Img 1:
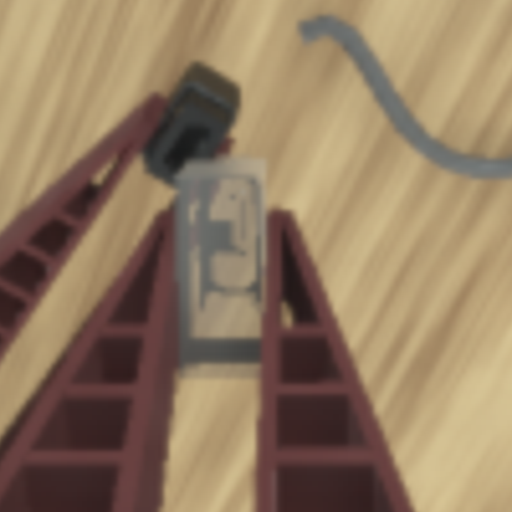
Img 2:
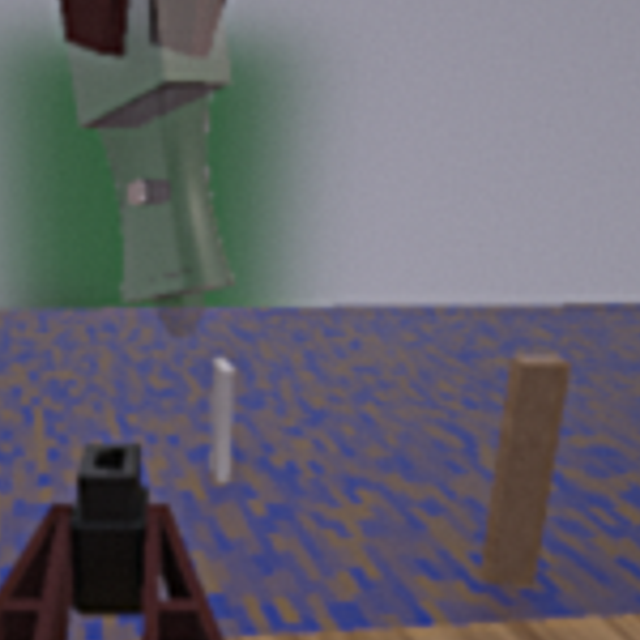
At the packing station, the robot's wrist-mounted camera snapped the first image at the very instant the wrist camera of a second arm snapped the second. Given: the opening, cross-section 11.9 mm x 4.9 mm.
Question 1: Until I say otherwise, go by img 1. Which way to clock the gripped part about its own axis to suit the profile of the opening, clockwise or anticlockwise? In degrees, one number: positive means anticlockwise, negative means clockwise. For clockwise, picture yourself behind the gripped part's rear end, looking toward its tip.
-33

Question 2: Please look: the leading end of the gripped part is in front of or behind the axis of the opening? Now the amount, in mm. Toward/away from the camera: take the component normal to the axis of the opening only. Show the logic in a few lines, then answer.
Img 1: tip at (237, 217), opening at (185, 149)
Img 2: tip at (181, 335), opening at (109, 459)
Let g be the gap along the axis, d the offset away from img 1's camera, and s the offset to the right in img 1
s ≈ 11.1 mm
In img 1 it looks 9.4 mm out along the axis: 0.34 g + 0.94 d - 0.07 s = 9.4
In img 2 it looks 18.9 mm out along the axis: 0.94 g - 0.31 d + 0.11 s = 18.9
Solving: g = 20.0 mm, d = 3.6 mm
Answer: 3.6 mm behind

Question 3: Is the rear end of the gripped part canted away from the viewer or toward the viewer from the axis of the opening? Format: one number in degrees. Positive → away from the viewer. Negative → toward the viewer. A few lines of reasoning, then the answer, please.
If it were straight, the gripped part would be seen about 23° from end-on
It's seen about 8° from end-on
Its rear end leans 23 - 8 = 15° toward the viewer, so its tip points away from the viewer
Answer: -15

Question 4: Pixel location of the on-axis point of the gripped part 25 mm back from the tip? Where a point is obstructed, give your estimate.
(231, 239)

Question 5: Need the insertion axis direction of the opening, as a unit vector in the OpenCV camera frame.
[-0.01, -0.37, 0.93]

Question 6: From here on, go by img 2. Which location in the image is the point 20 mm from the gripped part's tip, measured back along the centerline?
(164, 204)

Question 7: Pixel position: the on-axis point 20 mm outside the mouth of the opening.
(106, 337)

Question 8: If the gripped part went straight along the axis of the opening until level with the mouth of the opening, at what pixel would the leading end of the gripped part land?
(181, 457)

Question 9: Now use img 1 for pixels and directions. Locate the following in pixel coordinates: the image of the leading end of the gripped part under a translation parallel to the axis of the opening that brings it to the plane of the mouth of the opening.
(241, 176)
